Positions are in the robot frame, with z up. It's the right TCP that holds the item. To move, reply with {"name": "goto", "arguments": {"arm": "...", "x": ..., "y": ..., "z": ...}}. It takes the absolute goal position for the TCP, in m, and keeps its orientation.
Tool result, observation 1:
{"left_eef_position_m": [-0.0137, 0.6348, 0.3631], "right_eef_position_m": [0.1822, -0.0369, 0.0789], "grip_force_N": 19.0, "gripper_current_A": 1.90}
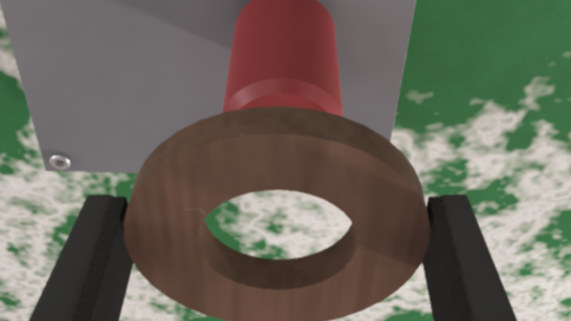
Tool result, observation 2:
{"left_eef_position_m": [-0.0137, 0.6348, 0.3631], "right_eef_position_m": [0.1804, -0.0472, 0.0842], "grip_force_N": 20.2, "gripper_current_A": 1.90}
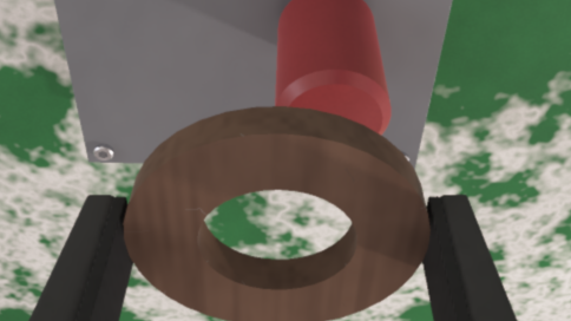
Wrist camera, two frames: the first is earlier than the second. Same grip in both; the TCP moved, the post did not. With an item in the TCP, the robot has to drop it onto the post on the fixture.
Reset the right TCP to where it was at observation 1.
{"name": "goto", "arguments": {"arm": "right", "x": 0.1822, "y": -0.0369, "z": 0.0789}}
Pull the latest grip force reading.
20.2 N
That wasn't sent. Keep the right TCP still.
{"name": "goto", "arguments": {"arm": "right", "x": 0.1804, "y": -0.0472, "z": 0.0842}}
